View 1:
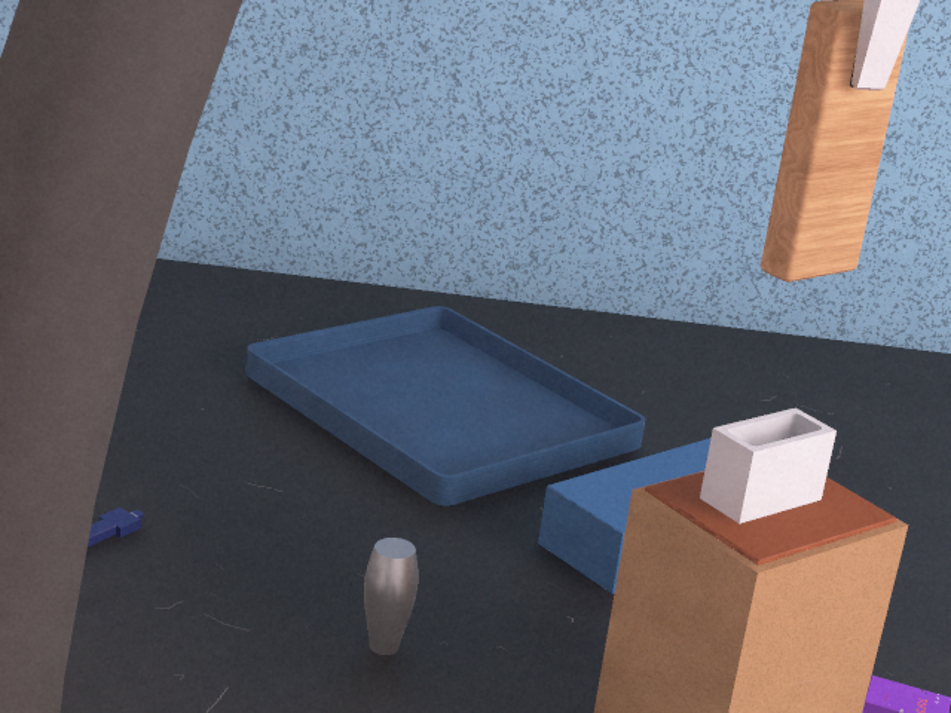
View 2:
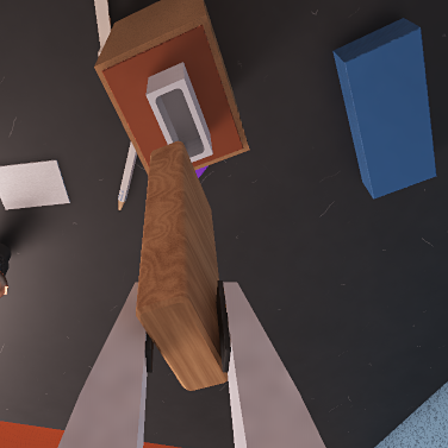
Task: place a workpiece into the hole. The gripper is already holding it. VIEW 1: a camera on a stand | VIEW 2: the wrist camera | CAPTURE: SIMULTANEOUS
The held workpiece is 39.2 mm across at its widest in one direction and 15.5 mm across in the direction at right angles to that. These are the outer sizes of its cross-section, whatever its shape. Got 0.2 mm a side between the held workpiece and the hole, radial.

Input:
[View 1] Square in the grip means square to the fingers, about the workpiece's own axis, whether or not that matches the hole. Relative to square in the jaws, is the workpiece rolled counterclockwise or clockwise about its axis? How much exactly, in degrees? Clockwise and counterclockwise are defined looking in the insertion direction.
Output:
Counterclockwise, 22 deg
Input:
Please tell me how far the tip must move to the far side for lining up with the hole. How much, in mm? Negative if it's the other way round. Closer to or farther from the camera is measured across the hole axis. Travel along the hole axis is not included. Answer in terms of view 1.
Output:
0
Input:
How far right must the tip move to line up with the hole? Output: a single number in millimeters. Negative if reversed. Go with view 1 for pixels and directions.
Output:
0
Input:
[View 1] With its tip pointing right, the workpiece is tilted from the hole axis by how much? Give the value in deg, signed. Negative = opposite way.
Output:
0
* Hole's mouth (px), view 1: (775, 429)
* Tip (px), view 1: (808, 270)
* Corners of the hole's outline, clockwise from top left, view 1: (724, 429), (795, 412), (825, 428), (753, 447)
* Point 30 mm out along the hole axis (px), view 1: (790, 358)
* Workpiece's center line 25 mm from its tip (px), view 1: (821, 206)
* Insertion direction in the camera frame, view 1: [-0.12, 0.91, 0.39]
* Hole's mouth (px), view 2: (180, 126)
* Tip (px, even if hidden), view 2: (182, 182)
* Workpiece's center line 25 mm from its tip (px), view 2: (182, 212)
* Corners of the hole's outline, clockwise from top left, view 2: (153, 98), (180, 86), (206, 151), (181, 161)
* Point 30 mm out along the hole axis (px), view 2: (181, 148)
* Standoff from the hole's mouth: 66 mm
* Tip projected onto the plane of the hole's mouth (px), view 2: (180, 126)
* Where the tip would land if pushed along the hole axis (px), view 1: (775, 429)
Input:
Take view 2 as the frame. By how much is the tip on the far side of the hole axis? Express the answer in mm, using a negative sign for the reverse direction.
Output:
0
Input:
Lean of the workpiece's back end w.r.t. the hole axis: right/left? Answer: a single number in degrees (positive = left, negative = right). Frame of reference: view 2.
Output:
0
